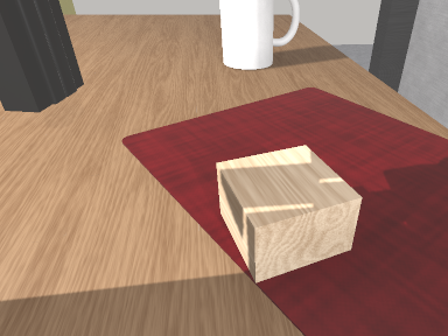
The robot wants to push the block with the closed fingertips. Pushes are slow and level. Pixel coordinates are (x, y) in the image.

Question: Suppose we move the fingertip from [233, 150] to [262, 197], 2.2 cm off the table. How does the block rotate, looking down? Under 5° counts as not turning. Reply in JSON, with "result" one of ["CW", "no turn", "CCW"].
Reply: {"result": "CCW"}
